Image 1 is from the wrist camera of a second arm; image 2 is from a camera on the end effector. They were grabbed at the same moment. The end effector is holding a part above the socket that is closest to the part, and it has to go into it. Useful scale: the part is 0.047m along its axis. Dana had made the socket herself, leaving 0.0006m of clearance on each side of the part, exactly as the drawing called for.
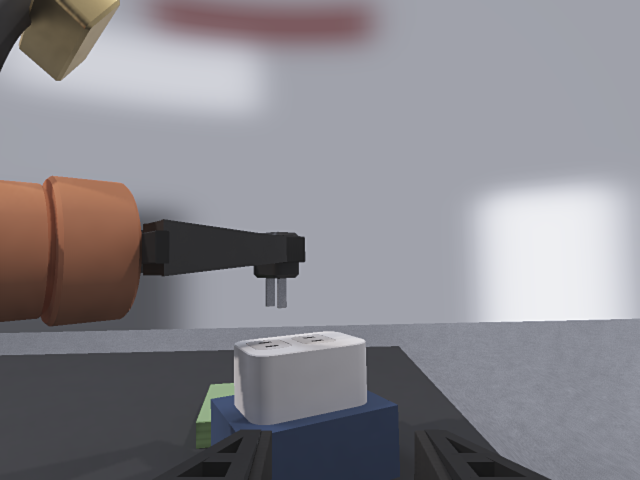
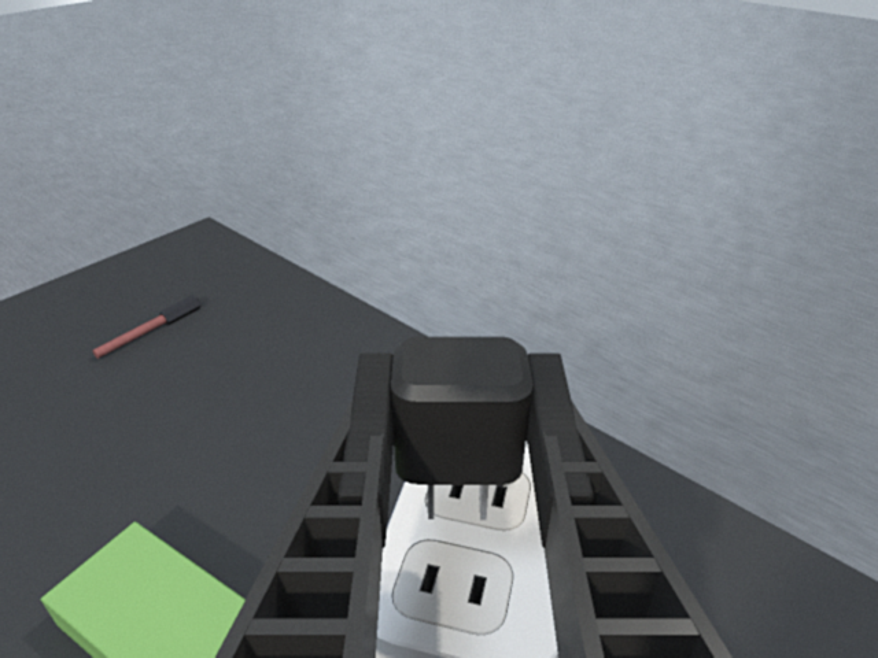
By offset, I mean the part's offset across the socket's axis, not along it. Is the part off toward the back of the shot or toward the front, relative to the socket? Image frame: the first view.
Toward the back

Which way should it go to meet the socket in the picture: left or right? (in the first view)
Left

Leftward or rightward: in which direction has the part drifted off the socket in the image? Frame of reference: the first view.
Rightward

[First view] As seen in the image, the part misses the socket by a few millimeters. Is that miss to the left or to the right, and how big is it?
To the right, 5.2 mm
